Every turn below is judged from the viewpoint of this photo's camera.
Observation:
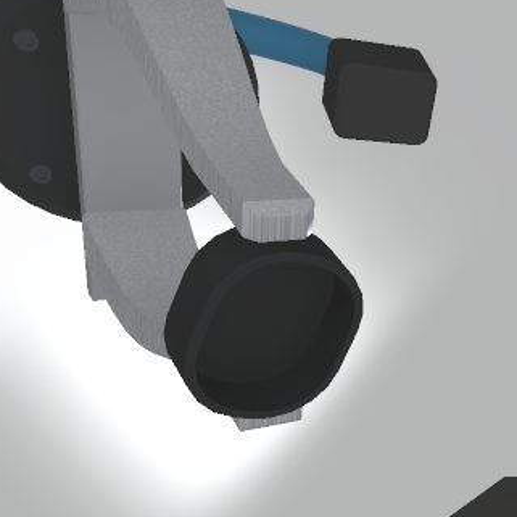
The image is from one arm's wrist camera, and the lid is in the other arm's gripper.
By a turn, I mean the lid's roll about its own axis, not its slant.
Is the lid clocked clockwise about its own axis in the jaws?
Yes

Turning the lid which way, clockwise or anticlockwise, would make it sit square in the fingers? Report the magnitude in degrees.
Anticlockwise, 20 degrees
